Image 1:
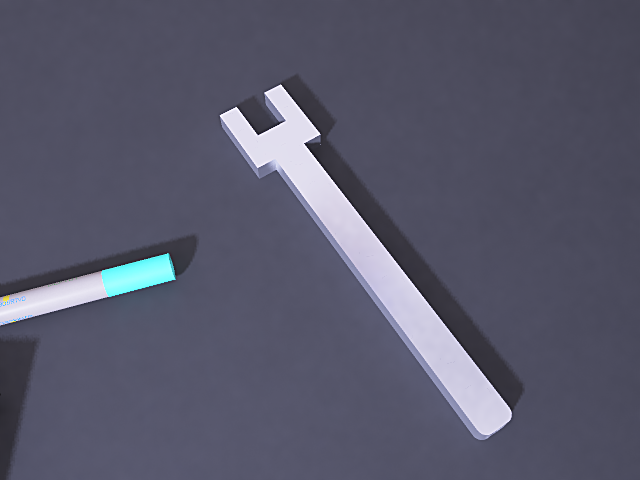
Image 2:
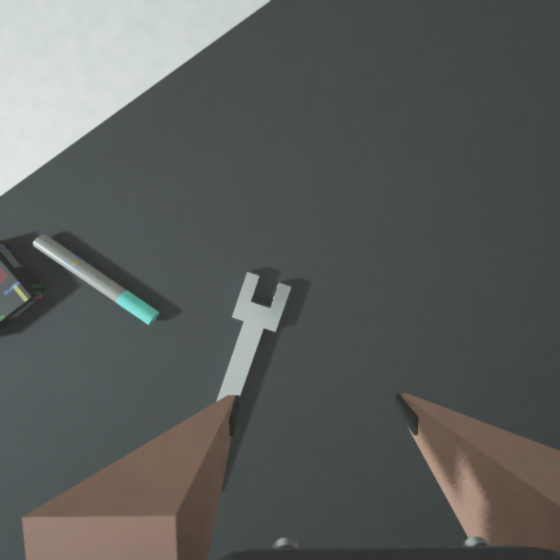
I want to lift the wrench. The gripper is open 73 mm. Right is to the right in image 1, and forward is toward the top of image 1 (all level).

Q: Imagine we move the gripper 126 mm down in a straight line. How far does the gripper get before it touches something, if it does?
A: All the way
